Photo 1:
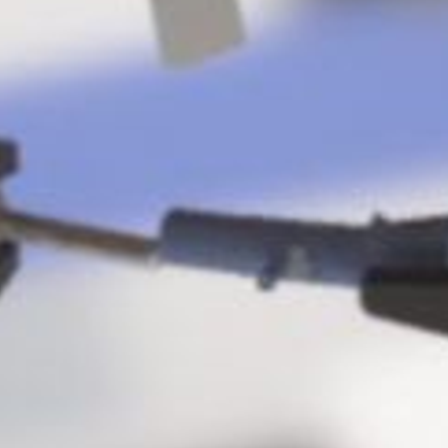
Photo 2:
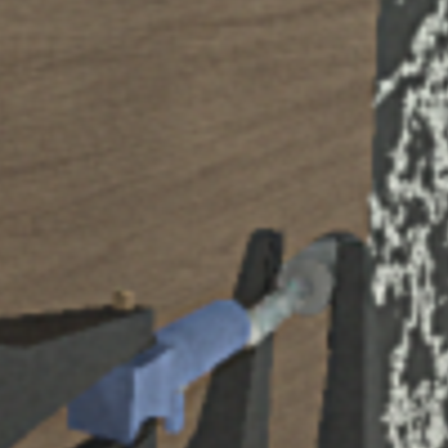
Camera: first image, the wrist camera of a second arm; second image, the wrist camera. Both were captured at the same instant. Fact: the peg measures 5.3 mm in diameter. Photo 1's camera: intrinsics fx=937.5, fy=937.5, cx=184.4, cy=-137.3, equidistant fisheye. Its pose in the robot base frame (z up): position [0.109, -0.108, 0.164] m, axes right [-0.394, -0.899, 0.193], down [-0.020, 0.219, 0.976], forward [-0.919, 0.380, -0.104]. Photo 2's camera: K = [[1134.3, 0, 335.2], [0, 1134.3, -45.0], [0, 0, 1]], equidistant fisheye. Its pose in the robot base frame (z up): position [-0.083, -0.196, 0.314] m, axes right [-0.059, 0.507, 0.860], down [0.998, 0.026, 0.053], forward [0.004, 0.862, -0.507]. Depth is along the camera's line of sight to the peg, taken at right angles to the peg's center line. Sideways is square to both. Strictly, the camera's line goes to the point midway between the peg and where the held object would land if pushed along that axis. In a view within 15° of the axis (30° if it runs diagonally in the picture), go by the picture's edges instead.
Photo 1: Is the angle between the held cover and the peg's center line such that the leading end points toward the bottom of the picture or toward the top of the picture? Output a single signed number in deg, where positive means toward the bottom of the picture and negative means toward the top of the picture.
+2
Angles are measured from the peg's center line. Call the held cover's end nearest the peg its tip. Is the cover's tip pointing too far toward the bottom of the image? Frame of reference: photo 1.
Yes
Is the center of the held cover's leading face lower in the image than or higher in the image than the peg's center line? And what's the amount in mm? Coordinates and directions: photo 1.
3 mm higher
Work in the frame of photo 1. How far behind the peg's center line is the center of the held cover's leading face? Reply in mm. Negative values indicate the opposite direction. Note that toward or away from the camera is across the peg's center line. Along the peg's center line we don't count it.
0
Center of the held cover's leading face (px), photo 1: (168, 235)
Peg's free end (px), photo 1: (162, 255)
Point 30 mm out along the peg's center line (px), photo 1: (352, 285)
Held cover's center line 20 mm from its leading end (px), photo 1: (293, 250)
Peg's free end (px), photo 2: (242, 334)
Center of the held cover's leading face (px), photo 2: (226, 324)
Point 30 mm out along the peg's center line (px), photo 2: (167, 391)
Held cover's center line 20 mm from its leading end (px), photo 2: (175, 355)
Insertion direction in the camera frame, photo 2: [0.30, 0.01, 0.95]
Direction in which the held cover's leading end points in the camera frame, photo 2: [0.32, 0.05, 0.95]
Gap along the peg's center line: 0 mm
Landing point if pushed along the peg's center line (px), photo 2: (227, 324)
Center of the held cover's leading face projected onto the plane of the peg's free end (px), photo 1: (166, 235)
